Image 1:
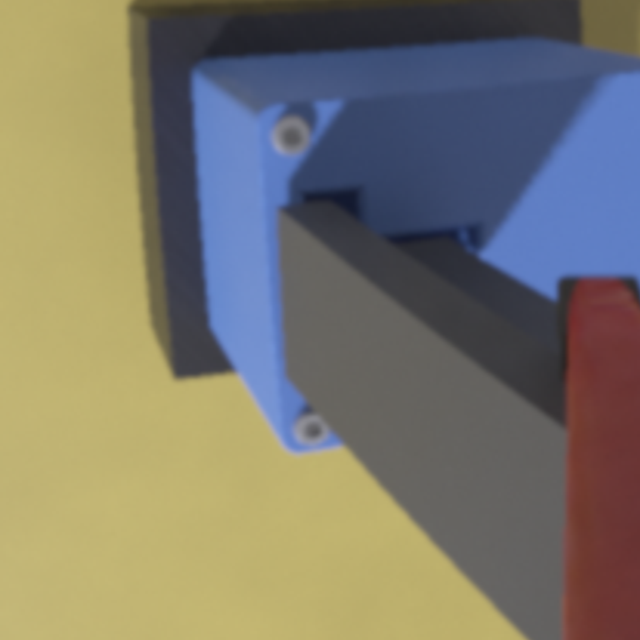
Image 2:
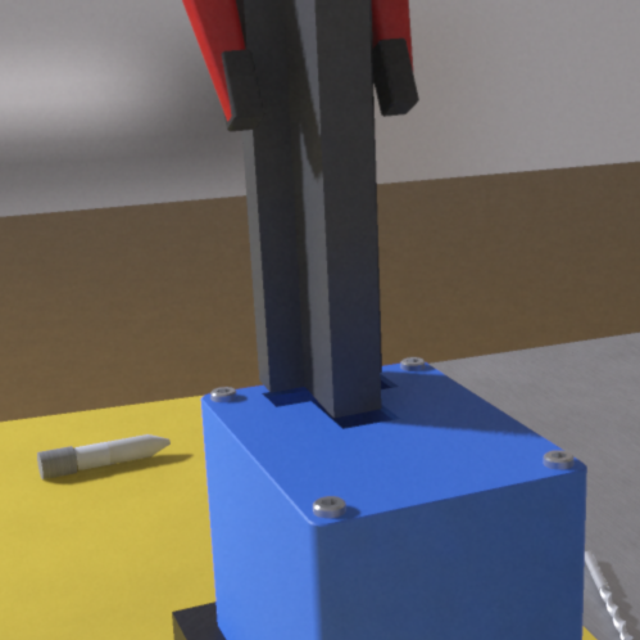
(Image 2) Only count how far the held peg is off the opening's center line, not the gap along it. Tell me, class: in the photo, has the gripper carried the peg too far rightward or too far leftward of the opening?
It has carried it too far leftward.

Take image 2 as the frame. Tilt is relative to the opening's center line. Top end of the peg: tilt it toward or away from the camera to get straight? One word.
away

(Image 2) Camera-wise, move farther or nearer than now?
Nearer

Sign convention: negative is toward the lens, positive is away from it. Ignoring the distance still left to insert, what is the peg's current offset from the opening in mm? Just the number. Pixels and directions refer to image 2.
6
